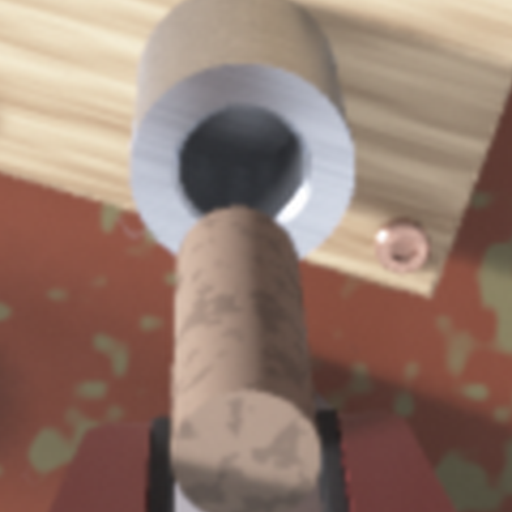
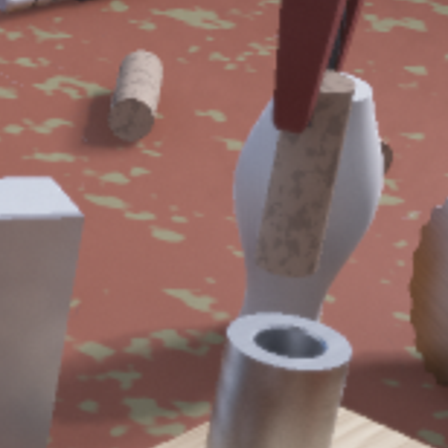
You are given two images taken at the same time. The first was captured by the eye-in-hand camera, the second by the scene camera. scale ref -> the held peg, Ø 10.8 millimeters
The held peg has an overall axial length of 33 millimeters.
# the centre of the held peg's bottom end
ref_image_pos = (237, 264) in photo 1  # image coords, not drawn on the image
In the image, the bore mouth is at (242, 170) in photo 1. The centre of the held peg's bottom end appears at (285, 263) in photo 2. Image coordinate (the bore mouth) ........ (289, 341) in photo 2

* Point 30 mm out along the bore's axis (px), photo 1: (249, 310)
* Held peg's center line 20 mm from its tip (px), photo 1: (242, 371)
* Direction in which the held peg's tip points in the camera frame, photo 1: [-0.01, -0.27, 0.96]
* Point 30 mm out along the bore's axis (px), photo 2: (322, 181)
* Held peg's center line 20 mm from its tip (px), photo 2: (307, 155)
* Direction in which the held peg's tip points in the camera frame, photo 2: [-0.10, 0.86, 0.50]
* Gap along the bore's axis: 14 mm
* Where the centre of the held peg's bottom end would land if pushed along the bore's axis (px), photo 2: (271, 334)
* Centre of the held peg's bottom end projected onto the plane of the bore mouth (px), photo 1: (235, 204)
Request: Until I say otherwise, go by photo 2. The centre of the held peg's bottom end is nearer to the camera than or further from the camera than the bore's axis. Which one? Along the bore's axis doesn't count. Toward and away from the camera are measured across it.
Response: Further
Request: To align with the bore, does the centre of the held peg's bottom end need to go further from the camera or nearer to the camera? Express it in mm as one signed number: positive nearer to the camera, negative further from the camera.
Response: 1
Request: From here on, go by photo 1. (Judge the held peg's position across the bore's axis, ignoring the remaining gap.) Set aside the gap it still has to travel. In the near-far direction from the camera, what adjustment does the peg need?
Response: Move it nearer the camera.
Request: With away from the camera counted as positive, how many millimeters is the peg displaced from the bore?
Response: 3 mm
